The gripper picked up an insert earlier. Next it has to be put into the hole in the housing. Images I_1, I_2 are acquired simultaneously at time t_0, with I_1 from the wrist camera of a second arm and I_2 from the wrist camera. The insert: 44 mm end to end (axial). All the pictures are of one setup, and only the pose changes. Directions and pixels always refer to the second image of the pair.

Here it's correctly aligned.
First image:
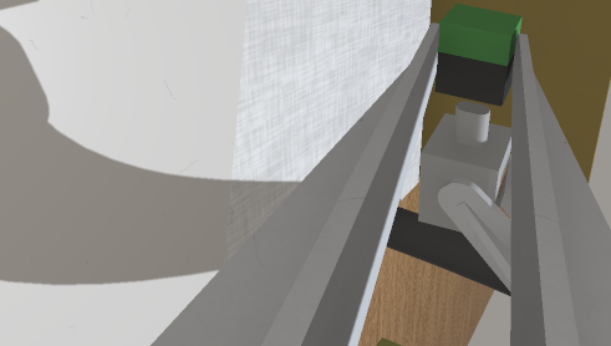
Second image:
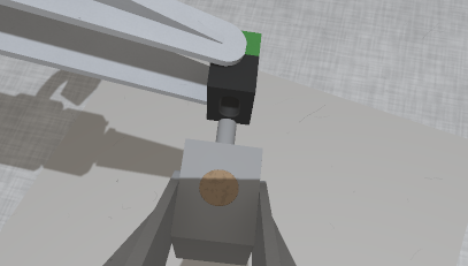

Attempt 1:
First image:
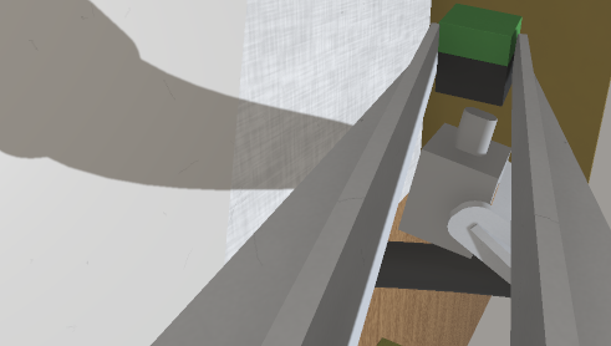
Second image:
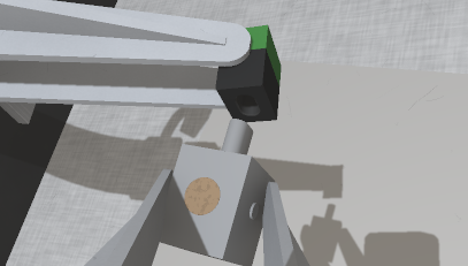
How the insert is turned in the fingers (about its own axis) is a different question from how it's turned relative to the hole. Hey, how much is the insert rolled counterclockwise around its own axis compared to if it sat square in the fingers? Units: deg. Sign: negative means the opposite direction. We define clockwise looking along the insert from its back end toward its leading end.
24
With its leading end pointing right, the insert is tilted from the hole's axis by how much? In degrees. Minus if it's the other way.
10
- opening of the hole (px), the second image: (247, 105)

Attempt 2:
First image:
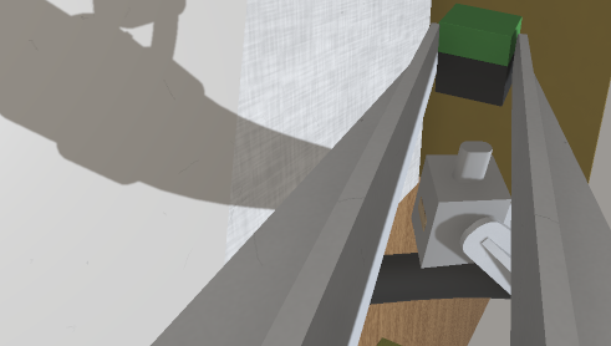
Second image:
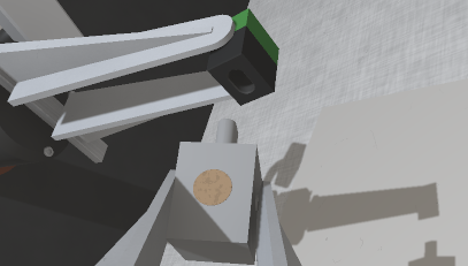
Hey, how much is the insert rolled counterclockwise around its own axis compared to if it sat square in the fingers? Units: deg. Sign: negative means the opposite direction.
11
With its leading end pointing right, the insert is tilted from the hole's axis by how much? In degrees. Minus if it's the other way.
-2
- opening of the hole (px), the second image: (240, 81)

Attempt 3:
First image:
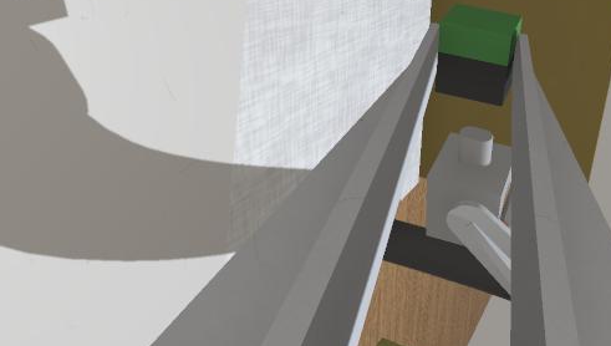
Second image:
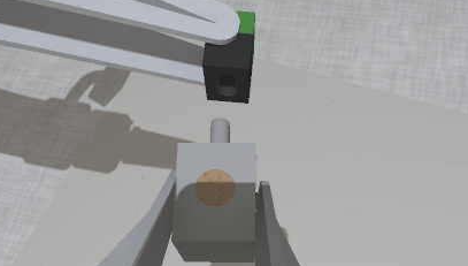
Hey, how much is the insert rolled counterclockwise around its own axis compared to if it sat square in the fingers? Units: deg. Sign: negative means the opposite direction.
6
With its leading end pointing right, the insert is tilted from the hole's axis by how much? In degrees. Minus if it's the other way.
-5
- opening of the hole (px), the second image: (226, 85)
